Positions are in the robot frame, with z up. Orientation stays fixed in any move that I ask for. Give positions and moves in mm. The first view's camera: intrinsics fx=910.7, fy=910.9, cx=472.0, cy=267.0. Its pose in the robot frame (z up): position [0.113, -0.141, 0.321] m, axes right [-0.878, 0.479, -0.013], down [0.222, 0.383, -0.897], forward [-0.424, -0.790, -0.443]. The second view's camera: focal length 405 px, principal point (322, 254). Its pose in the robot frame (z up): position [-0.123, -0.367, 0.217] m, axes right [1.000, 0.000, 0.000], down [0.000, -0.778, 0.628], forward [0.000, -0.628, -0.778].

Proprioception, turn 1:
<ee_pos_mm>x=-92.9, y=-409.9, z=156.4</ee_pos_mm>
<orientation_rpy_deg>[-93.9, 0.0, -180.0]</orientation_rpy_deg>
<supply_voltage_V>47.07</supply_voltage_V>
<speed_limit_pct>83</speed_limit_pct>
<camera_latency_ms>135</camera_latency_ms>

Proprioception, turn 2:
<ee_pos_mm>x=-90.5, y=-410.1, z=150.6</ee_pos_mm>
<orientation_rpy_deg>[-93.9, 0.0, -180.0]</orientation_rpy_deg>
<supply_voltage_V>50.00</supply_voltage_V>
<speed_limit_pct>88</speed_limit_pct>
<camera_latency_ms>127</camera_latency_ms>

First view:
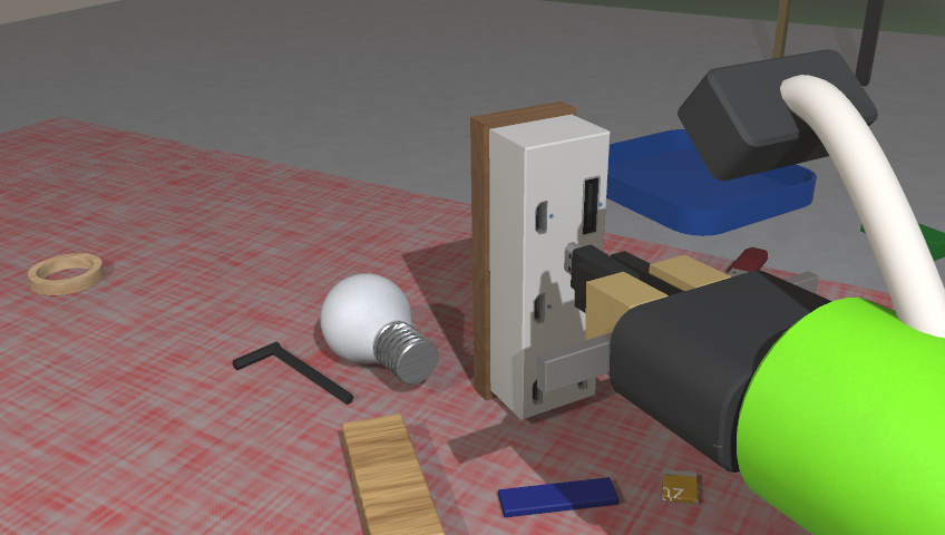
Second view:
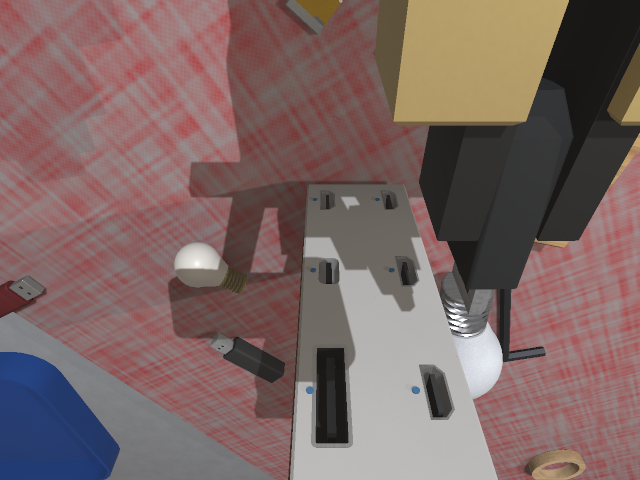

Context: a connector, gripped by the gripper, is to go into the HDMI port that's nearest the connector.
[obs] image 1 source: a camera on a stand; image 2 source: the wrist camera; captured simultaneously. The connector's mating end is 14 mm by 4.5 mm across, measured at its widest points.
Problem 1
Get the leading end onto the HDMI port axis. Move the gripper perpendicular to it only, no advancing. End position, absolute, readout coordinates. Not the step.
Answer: x=-94.4, y=-410.1, z=157.7
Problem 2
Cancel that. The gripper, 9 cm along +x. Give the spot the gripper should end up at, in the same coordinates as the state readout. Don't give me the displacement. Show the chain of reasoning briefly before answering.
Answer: Now at x=-90.5, y=-410.1, z=150.6
Move by x=90.0, y=0.0, z=0.0
x: -90.5 + 90.0 = -0.5
y: -410.1 + 0.0 = -410.1
z: 150.6 + 0.0 = 150.6
So: x=-0.5, y=-410.1, z=150.6
